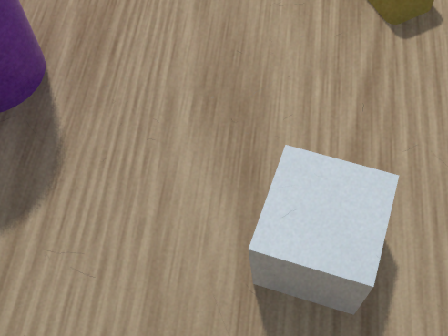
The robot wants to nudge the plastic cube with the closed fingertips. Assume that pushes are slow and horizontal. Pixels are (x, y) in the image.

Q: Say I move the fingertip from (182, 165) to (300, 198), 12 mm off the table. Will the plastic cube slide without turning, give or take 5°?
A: No.
